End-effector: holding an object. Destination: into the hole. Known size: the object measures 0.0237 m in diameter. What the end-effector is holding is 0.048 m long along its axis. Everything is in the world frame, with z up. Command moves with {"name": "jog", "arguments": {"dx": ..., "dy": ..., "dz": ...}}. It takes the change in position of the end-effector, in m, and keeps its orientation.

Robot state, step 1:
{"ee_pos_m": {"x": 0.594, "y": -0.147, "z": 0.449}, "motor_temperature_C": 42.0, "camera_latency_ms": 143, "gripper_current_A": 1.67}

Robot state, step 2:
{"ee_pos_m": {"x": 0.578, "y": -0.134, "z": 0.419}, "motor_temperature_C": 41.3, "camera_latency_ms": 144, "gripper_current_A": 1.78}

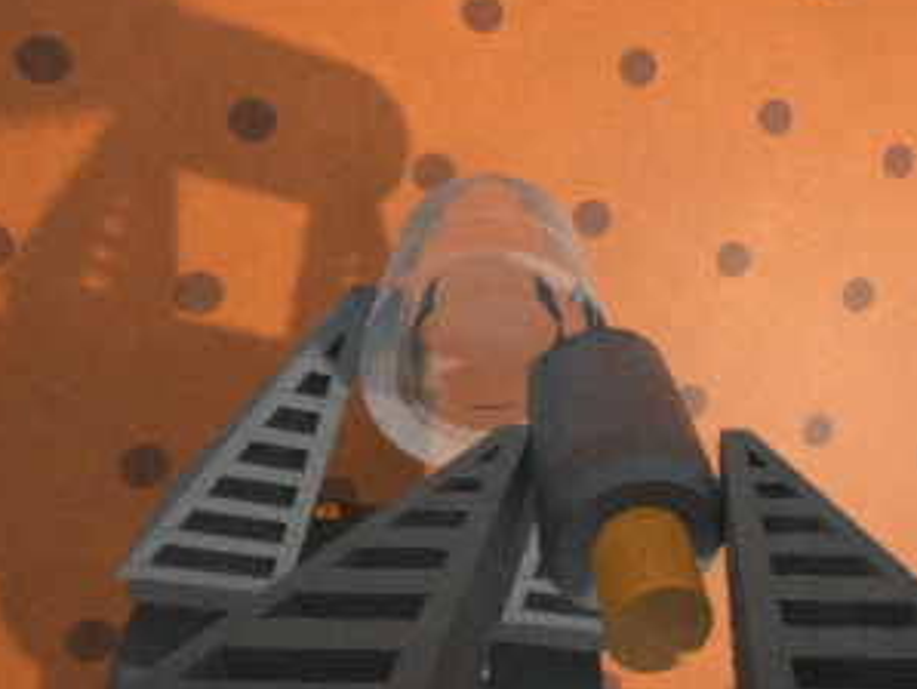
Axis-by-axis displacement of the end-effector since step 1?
{"x": -0.016, "y": 0.013, "z": -0.030}
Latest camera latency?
144 ms
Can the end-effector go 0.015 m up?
{"name": "jog", "arguments": {"dx": 0.000, "dy": 0.000, "dz": 0.015}}
